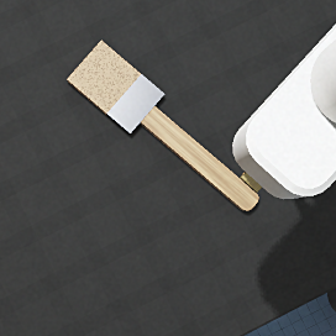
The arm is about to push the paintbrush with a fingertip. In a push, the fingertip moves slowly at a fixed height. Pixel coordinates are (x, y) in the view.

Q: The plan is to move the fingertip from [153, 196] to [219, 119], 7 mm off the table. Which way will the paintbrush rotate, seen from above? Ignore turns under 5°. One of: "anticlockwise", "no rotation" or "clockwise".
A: anticlockwise
